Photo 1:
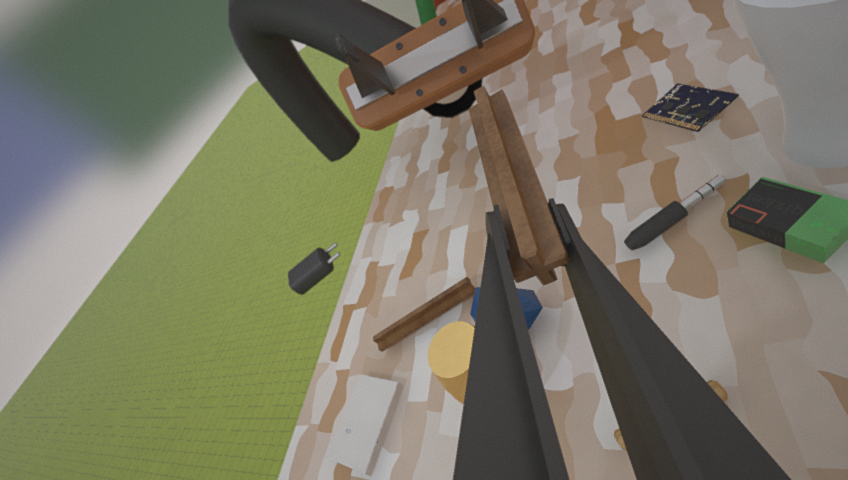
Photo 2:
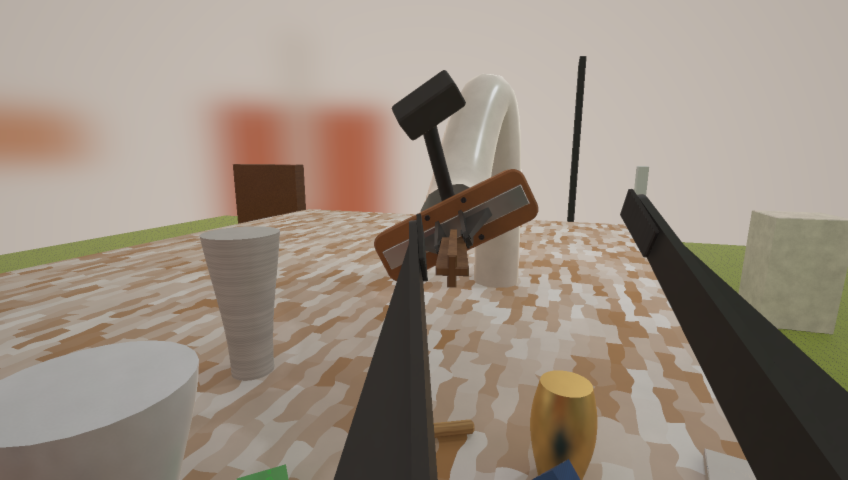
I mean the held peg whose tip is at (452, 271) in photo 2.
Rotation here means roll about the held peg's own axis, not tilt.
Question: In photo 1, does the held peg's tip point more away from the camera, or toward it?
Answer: Away

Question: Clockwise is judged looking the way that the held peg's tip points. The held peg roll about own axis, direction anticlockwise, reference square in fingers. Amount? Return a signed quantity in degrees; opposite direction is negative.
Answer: 27

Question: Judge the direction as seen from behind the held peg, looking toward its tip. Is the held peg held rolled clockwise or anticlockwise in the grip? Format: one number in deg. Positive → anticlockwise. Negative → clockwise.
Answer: 27
